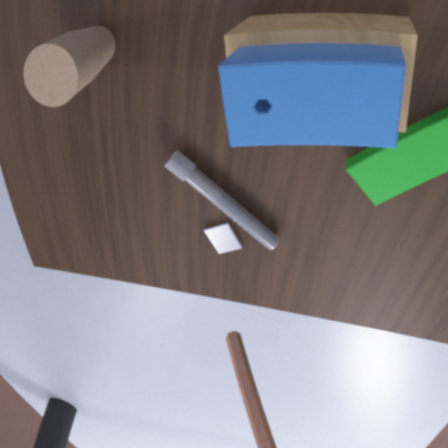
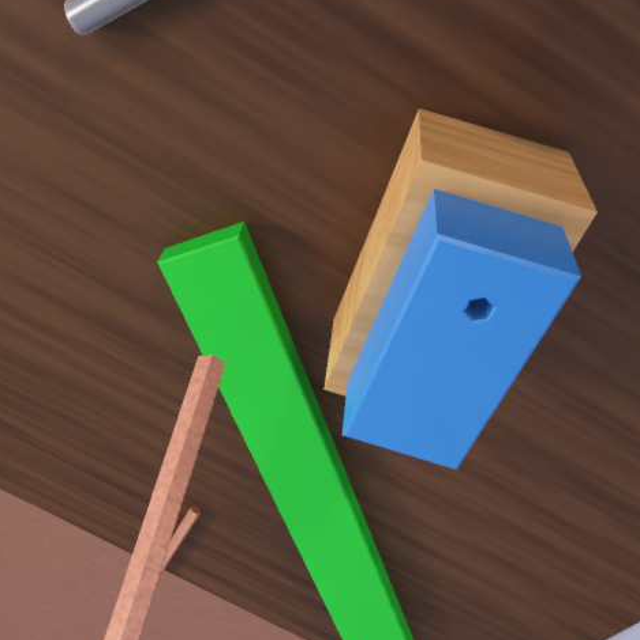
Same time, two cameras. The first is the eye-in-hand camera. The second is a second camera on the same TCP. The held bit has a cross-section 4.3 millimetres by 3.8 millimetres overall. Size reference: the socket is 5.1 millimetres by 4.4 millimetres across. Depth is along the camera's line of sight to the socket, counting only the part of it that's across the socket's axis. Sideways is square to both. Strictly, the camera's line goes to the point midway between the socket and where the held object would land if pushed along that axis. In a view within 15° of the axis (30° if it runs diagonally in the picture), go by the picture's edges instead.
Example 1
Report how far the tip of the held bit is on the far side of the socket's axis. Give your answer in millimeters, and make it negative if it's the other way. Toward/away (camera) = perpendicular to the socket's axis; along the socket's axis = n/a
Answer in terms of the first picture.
42

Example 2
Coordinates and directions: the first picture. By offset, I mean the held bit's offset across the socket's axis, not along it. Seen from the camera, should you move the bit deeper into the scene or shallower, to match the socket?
Shallower

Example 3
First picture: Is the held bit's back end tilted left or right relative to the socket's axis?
right

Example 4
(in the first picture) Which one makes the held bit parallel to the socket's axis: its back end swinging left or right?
left

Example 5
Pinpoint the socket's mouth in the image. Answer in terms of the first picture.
(262, 106)

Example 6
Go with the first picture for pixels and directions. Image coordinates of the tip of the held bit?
(232, 335)

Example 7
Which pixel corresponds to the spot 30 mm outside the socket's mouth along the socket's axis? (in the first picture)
(235, 157)

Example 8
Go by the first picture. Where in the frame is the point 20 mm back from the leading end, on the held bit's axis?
(250, 396)

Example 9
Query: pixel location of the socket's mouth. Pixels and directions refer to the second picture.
(479, 310)

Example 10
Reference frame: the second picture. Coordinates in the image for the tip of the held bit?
(211, 362)

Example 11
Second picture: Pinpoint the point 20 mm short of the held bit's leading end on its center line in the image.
(169, 491)

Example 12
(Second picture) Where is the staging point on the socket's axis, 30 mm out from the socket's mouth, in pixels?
(493, 405)

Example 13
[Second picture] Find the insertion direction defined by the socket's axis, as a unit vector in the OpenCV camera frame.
[0.21, -0.64, 0.74]

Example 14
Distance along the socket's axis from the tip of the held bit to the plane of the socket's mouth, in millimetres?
47 mm

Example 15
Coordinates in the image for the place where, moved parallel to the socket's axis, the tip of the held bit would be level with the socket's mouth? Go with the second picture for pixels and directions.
(261, 220)

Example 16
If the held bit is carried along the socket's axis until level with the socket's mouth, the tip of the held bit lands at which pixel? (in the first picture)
(262, 224)
